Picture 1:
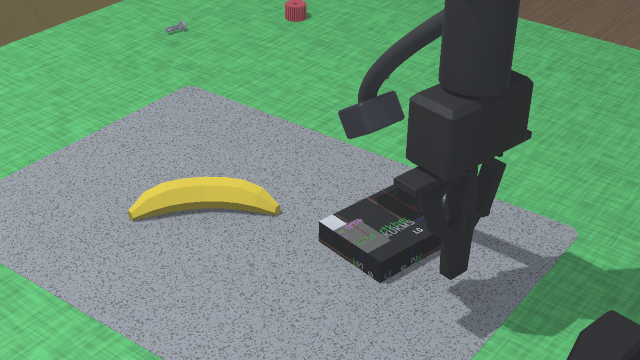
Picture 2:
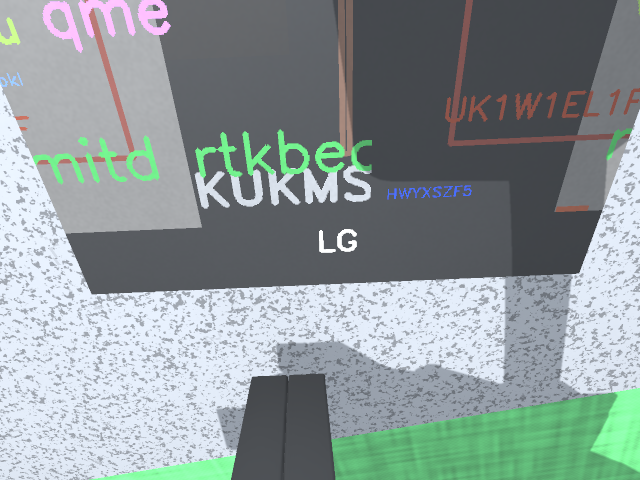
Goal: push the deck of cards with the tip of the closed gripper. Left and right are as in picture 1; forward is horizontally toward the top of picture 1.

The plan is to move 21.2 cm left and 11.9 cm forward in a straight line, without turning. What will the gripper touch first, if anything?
The deck of cards
